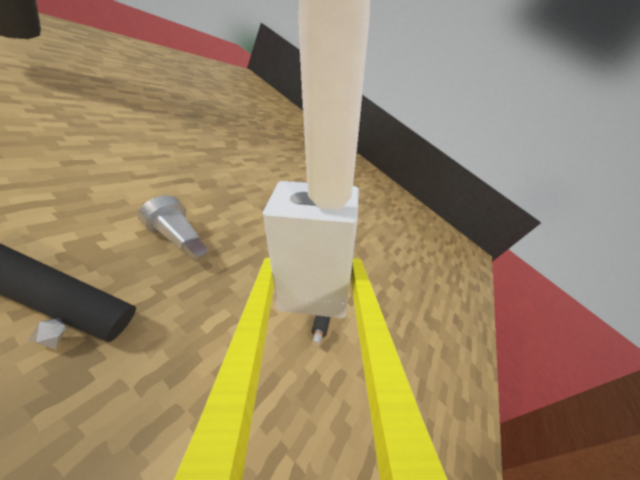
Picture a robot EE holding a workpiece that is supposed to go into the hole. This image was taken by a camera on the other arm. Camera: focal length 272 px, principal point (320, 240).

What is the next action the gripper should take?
Swing the workpiece's back end 9° away from the camera, pivoting on its leading end. Move the workpiece 4.6 mm left and 5.4 mm away from the camera. Then push it straight in.
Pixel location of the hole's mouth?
(313, 198)
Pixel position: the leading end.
(329, 205)
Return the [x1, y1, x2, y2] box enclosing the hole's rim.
[289, 191, 337, 206]
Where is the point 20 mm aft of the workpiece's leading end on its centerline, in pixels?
(330, 139)
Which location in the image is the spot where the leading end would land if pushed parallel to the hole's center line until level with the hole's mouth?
(329, 209)
